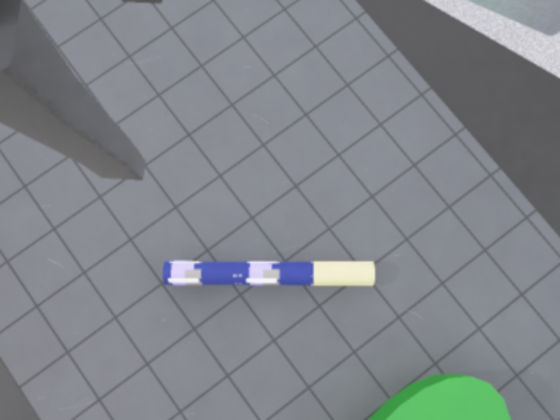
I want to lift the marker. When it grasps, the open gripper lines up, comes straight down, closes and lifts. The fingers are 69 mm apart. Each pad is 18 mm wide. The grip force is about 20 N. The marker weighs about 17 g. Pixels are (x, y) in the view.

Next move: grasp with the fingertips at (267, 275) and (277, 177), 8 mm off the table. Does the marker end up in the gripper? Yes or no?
No
